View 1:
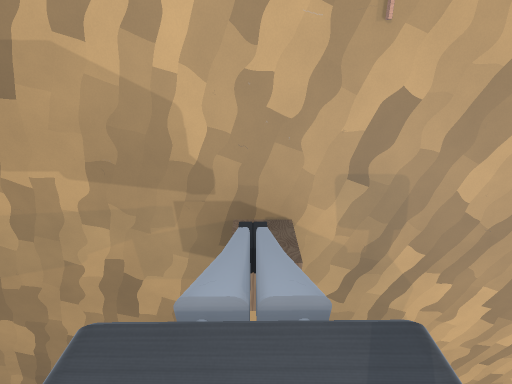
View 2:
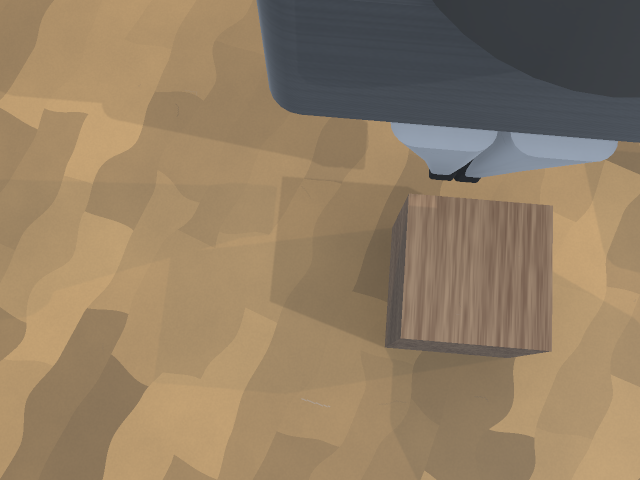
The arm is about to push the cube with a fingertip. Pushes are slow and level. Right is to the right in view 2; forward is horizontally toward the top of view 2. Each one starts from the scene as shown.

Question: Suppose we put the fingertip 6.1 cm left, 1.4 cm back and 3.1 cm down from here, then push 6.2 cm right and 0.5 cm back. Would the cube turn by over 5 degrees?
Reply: Yes.

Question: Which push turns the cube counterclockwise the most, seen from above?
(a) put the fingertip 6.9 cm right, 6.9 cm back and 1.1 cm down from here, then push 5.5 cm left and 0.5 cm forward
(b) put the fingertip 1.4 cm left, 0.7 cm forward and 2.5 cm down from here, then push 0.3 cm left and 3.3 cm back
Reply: (b)

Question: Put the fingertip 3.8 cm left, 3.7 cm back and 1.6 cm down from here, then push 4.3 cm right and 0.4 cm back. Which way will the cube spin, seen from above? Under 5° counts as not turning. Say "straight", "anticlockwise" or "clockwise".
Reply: straight
